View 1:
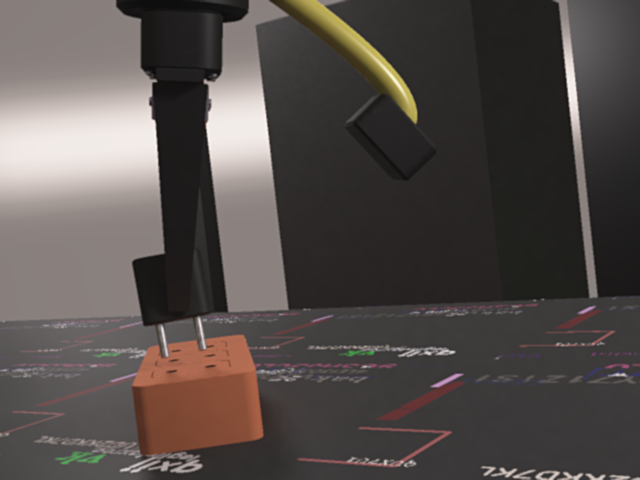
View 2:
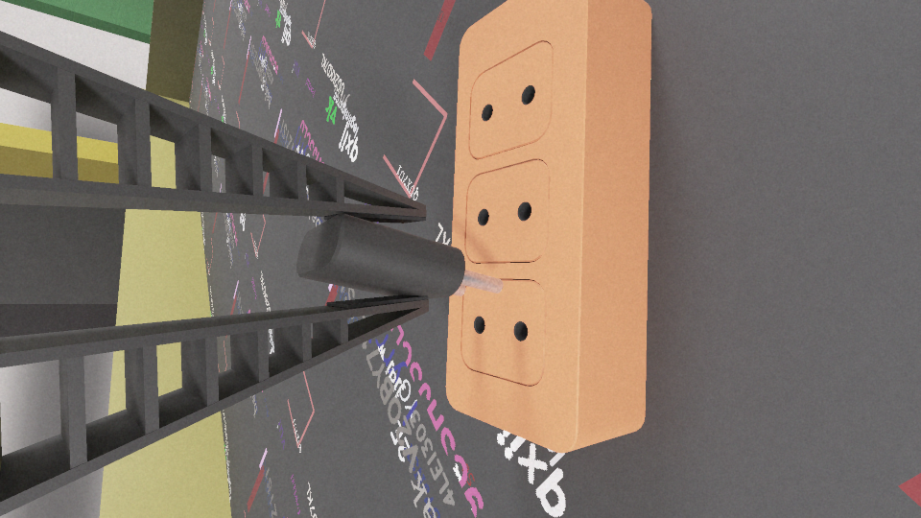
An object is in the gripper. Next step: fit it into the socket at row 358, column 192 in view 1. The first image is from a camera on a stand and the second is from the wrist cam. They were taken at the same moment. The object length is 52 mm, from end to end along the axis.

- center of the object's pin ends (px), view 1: x=184, y=354
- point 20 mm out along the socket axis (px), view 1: x=187, y=320
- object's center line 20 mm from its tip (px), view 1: x=177, y=315
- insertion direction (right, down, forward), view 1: [0.11, 0.99, 0.04]
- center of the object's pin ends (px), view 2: x=480, y=288
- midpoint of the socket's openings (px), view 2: x=502, y=214
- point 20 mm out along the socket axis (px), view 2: x=451, y=205
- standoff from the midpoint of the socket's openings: 0.59 cm
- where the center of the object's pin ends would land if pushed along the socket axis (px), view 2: x=494, y=288
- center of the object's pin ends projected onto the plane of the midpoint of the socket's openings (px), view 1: x=185, y=365

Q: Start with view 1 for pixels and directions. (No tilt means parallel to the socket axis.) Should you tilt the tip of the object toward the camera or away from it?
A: away

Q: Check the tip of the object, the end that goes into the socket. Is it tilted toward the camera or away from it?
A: Toward the camera

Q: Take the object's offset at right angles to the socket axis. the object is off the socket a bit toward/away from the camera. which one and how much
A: toward, 23.5 mm

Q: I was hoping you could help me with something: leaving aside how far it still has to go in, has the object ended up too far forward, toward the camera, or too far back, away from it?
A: forward

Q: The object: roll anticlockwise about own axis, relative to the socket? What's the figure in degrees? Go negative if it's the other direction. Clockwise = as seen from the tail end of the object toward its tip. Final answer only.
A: 5

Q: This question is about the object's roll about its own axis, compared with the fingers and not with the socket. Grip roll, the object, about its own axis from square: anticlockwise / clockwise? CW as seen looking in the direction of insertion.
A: anticlockwise

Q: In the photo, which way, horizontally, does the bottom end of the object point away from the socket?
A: Right

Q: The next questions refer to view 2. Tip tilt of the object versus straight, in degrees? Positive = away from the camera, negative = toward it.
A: -5°

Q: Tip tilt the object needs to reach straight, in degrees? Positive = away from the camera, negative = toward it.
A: +5°

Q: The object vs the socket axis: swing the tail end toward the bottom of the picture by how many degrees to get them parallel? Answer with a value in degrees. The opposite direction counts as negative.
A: 10

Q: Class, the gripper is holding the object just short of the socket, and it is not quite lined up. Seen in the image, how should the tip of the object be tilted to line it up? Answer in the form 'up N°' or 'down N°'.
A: up 10°
